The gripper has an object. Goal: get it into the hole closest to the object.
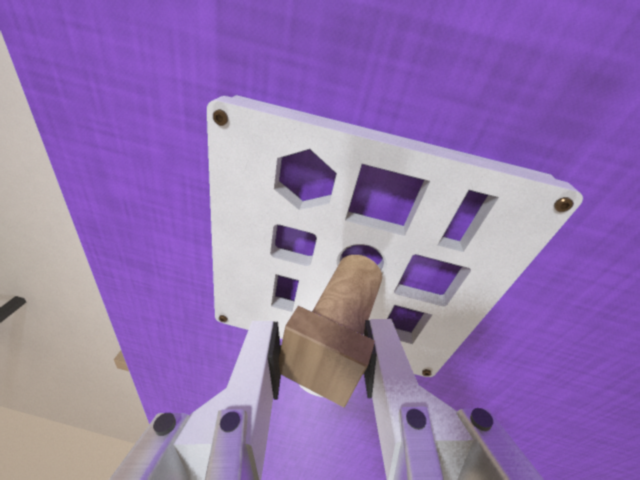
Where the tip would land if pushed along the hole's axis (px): (361, 263)
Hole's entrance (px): (361, 263)
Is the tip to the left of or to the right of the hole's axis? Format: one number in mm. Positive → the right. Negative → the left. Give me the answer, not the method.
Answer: 0.0
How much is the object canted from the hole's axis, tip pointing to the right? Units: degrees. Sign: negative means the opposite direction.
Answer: 12.1
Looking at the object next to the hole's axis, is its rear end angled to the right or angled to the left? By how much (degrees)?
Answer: Left, 12.1°
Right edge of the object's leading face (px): (378, 276)
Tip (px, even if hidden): (360, 271)
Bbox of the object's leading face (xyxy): [343, 256, 378, 286]
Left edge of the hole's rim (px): (339, 261)
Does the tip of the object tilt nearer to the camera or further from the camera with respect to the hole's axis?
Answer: Further
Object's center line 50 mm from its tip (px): (320, 361)
